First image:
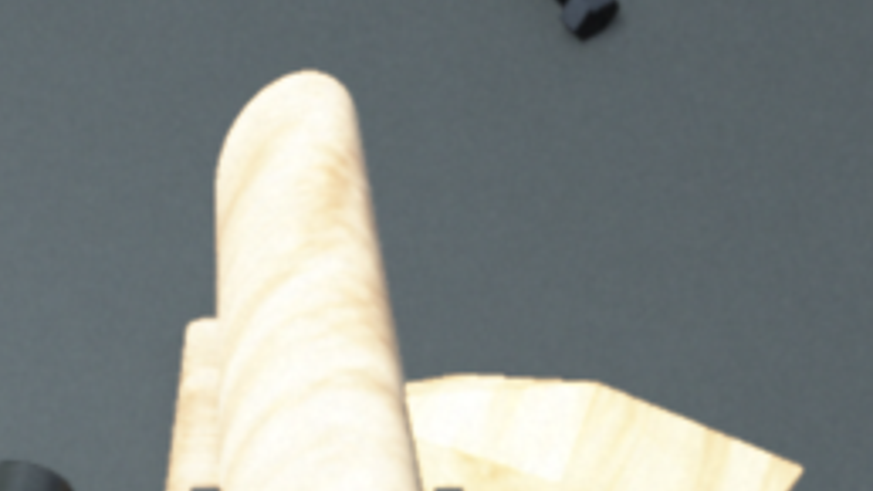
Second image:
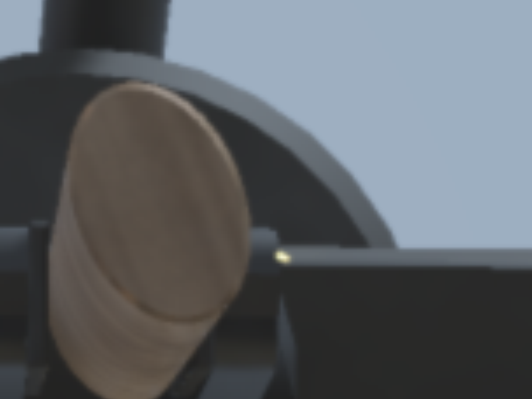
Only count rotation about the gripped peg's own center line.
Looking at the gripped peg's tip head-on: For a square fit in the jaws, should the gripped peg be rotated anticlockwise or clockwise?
Clockwise
